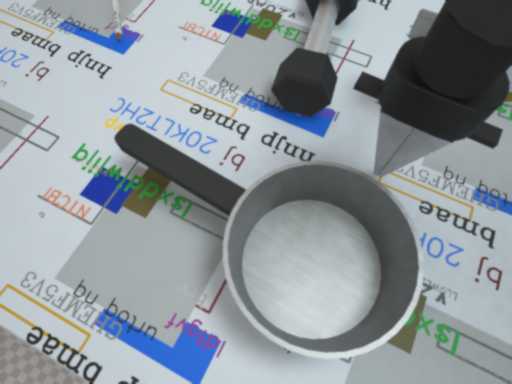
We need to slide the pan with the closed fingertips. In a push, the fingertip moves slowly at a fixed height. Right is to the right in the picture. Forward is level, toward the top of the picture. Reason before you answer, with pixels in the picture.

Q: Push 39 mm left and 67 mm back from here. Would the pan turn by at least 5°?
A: Center of mass: (305, 254)
Path: (378, 172) to (345, 241)
Looking along the push, its line passes 25 mm left of the center of mass.
Pushing on the left turns it clockwise.
Answer: Yes.
